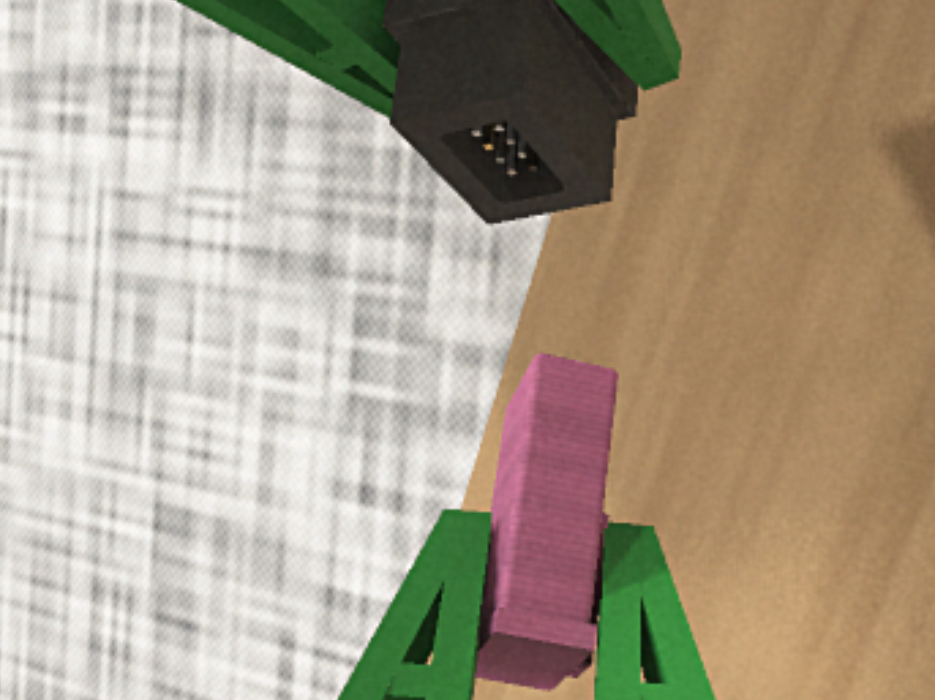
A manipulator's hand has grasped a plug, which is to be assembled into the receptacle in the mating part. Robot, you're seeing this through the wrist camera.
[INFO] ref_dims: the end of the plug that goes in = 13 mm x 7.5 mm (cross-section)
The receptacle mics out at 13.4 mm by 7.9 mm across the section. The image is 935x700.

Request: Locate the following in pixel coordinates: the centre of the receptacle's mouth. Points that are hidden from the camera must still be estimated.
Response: (504, 163)
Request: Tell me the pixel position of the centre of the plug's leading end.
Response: (560, 389)
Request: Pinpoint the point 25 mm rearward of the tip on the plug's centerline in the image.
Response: (524, 663)
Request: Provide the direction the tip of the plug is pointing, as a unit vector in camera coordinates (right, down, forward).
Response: [0.12, -0.89, 0.44]
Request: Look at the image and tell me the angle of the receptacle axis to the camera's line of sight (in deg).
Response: 57°
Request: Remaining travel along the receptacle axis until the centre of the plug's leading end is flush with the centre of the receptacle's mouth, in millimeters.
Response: 28 mm
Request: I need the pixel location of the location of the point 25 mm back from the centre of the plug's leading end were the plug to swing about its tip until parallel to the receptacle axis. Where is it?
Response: (538, 665)
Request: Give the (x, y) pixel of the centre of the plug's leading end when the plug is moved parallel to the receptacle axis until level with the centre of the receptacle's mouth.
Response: (581, 130)
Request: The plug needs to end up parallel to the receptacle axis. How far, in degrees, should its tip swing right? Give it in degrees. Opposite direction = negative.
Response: -3
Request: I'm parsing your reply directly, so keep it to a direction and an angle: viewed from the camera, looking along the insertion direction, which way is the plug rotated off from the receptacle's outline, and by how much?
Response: clockwise 40°
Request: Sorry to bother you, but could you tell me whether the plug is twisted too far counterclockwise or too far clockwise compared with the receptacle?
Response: Clockwise
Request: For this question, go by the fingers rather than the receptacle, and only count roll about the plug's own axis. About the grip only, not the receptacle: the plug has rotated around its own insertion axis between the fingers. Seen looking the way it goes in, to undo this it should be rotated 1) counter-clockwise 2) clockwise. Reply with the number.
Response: 1
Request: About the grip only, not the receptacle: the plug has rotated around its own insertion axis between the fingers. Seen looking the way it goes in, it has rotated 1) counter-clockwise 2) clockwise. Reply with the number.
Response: 2
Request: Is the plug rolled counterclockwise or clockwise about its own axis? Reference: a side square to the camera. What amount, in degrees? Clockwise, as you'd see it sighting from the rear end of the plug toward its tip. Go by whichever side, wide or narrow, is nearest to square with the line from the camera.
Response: clockwise, 11°
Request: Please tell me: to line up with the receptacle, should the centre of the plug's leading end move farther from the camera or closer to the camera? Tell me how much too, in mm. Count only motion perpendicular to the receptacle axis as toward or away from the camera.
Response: farther, 7 mm
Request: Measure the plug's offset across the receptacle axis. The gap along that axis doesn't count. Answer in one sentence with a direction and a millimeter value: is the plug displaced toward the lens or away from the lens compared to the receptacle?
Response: It is displaced 7 mm toward the lens.
